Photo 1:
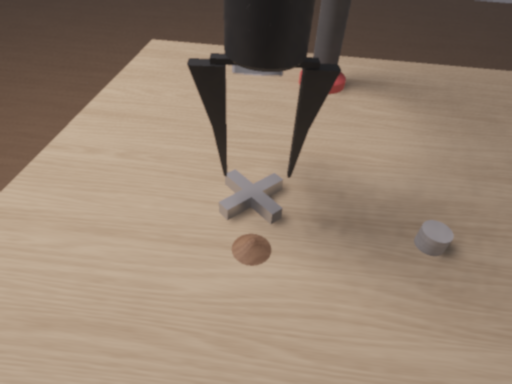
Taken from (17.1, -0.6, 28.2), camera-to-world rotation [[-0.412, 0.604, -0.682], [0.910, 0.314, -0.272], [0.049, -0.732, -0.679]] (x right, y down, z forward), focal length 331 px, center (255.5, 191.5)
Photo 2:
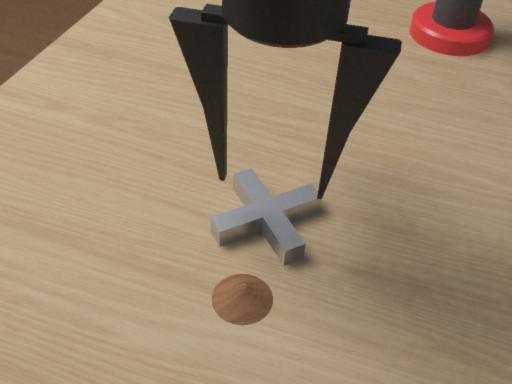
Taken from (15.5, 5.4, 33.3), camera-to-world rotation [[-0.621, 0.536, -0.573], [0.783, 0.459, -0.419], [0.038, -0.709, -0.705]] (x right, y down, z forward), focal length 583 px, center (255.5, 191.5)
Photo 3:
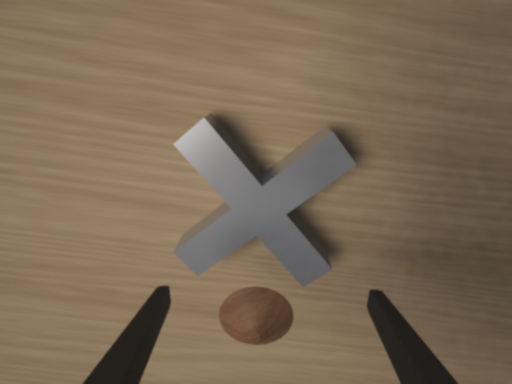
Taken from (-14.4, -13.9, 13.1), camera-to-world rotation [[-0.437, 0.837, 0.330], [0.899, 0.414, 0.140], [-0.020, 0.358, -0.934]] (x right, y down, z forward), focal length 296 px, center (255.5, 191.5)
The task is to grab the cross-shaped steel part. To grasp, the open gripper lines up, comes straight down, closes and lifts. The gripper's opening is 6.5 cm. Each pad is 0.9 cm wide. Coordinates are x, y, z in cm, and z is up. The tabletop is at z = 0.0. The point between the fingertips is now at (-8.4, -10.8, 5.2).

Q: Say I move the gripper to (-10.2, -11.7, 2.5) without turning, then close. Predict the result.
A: The fingers miss it, and close on air.
